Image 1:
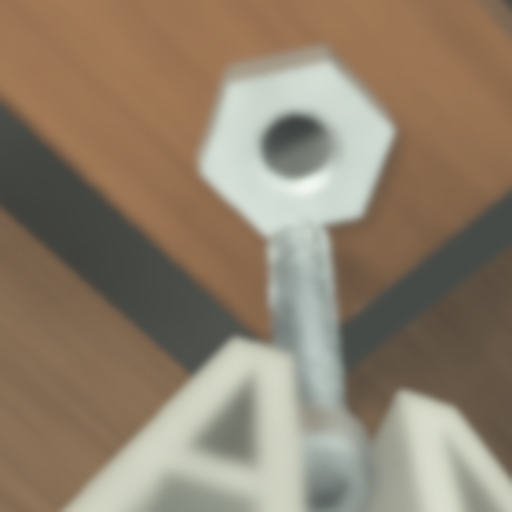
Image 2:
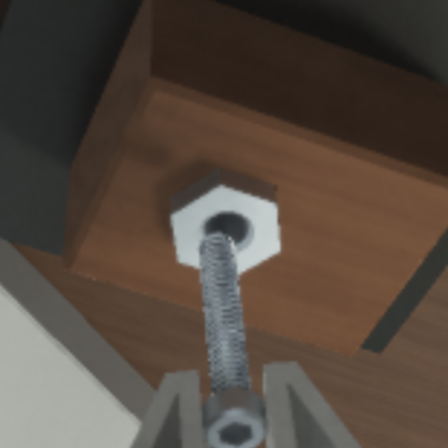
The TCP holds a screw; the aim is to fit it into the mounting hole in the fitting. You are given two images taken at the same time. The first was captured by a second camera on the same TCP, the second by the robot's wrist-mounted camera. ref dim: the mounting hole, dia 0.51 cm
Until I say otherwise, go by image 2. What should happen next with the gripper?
Tilt the screw's tail end 3° left, pivoting on its leading end. Shift the screw 1.2 mm right and 3.7 mm farther from the camera. Then push it straight in.
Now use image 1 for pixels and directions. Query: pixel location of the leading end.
[298, 243]
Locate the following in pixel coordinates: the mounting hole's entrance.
[297, 151]
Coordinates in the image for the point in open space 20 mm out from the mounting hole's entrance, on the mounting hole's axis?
[322, 293]
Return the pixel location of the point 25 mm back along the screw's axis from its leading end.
[312, 456]
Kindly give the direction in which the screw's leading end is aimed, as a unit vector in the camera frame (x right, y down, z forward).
[-0.03, -0.48, 0.88]
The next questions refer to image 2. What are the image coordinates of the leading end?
[216, 245]
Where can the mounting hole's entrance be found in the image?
[226, 233]
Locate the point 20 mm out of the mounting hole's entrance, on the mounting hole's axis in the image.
[231, 356]
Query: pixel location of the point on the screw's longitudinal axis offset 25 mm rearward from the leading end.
[233, 411]
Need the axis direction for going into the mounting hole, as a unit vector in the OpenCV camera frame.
[0.05, -0.76, 0.65]
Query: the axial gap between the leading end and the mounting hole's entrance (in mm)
6.3 mm
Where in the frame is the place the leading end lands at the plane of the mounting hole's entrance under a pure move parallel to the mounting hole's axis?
[215, 208]
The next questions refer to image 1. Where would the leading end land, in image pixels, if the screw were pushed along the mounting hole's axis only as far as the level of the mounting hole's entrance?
[292, 201]
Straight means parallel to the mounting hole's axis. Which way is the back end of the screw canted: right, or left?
It's canted left.
